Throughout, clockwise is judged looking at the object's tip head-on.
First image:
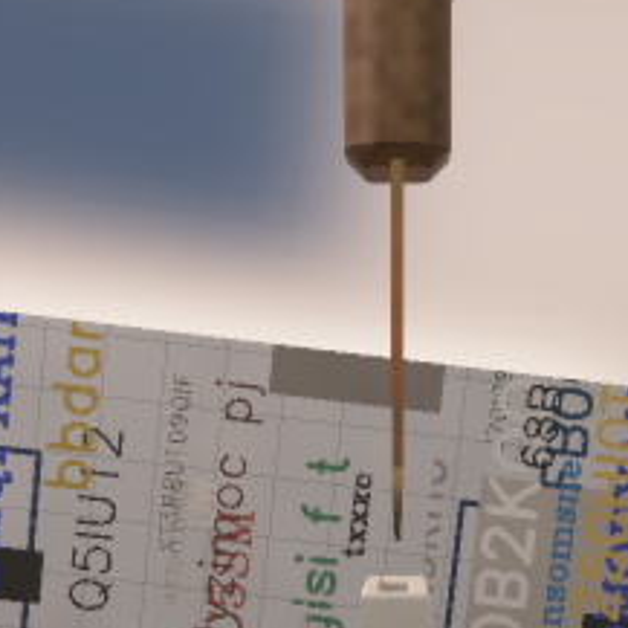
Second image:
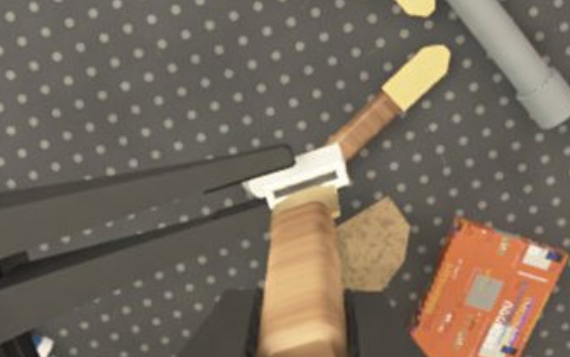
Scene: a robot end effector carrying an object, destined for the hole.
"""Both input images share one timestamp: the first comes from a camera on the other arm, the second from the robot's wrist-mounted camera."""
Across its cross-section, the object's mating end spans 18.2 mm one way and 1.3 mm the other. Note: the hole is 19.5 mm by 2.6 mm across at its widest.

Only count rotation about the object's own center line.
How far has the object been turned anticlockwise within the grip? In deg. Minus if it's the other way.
-19
